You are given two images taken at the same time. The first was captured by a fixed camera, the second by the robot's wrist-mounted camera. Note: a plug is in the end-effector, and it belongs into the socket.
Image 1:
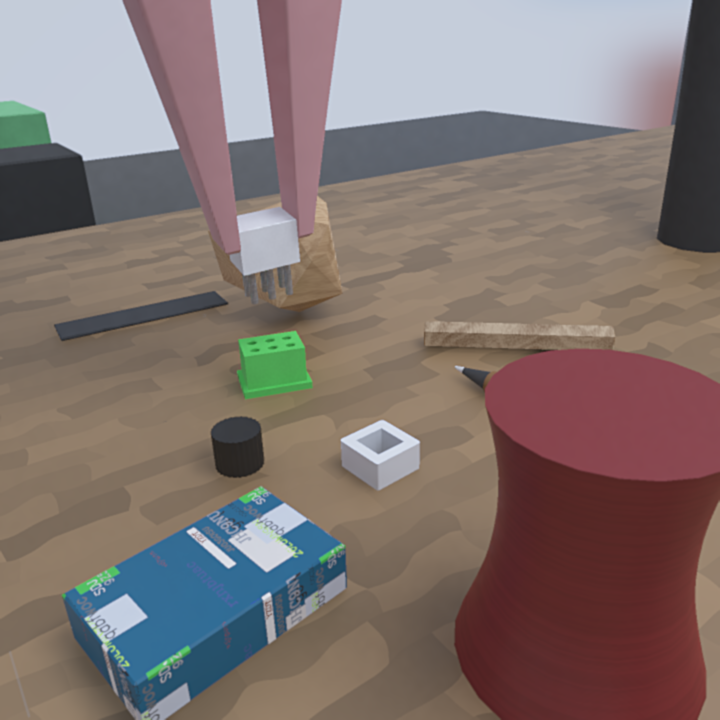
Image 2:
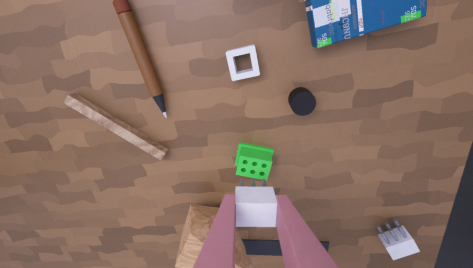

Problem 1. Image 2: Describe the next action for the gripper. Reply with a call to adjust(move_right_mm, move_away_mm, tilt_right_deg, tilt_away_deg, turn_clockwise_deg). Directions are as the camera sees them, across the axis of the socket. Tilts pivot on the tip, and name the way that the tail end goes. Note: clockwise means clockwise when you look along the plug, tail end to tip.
adjust(1.0, 0.5, -4, 6, 10)

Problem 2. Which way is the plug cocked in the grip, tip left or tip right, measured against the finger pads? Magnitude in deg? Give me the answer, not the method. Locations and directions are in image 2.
0°

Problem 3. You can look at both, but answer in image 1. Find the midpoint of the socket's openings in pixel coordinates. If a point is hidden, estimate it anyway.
(270, 343)

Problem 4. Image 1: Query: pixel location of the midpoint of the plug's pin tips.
(269, 294)

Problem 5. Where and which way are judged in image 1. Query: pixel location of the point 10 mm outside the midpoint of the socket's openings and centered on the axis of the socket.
(269, 323)

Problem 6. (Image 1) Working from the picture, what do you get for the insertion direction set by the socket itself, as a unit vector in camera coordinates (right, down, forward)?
[0.02, 0.89, 0.45]

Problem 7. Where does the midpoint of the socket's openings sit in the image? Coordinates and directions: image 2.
(253, 168)

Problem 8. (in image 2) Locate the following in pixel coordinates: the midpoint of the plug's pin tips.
(252, 185)

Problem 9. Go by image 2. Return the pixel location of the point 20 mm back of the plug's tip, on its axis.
(254, 201)

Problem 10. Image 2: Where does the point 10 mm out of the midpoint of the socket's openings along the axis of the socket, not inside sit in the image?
(253, 175)

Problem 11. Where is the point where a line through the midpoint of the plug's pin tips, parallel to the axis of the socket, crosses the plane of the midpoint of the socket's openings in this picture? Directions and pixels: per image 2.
(252, 167)

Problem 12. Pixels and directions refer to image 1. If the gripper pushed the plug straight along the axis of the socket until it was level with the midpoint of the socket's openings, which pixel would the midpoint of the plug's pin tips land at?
(273, 343)

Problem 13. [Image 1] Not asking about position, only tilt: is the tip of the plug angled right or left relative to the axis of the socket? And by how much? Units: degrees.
2° right

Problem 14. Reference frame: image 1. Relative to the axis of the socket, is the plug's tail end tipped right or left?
Left
